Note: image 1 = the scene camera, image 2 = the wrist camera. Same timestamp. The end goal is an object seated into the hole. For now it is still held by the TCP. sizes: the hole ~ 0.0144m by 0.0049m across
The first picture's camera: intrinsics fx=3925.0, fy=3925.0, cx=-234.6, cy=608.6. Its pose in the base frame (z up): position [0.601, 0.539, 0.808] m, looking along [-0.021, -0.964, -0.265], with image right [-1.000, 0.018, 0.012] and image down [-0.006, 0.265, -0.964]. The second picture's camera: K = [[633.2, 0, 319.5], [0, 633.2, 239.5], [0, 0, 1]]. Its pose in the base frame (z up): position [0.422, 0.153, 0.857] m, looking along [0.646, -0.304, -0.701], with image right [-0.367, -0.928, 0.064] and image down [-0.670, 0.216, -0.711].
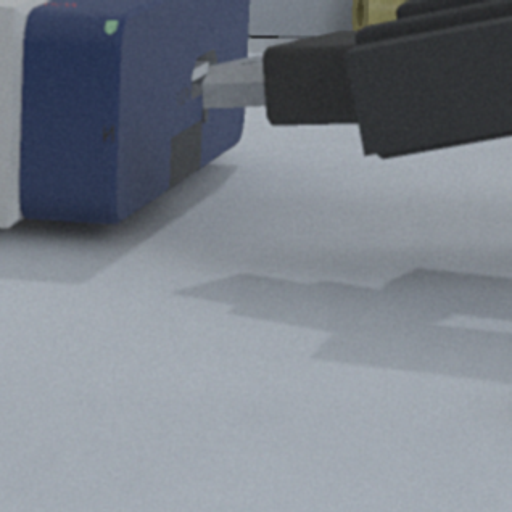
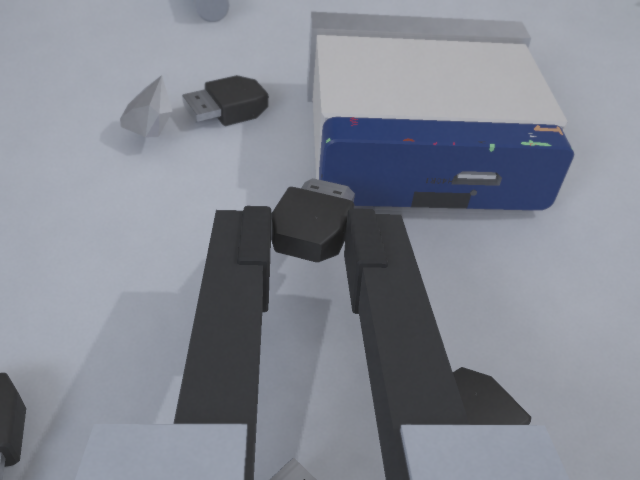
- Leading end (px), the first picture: (233, 80)
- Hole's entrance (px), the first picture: (205, 72)
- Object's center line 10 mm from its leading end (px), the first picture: (309, 78)
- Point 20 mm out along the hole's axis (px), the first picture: (364, 81)
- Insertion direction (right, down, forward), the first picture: [-0.95, -0.10, 0.31]
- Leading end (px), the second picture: (329, 188)
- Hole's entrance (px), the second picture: (477, 178)
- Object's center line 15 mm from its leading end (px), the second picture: (313, 219)
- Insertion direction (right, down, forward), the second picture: [-0.03, -0.70, 0.71]
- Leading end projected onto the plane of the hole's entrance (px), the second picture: (327, 159)
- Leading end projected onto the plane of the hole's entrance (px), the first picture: (122, 74)
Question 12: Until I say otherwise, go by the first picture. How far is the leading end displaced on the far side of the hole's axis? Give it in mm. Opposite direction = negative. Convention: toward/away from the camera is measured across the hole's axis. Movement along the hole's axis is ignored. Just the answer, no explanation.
-44.8
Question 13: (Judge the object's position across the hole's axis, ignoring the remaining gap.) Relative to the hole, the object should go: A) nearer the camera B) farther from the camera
B
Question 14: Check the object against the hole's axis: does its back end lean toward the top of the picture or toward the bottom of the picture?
Up
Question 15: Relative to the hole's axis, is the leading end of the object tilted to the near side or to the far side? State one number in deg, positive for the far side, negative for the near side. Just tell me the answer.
20
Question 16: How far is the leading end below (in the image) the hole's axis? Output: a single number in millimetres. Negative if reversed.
0.8
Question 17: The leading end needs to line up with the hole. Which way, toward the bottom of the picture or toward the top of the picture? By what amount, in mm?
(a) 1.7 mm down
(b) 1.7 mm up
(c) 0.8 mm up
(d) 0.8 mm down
c
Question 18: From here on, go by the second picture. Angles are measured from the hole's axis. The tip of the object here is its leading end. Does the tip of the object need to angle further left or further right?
Further left
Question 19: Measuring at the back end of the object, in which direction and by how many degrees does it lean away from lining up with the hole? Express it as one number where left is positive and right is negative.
+16°
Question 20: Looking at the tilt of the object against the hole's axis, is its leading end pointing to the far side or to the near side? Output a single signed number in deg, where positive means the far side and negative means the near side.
13
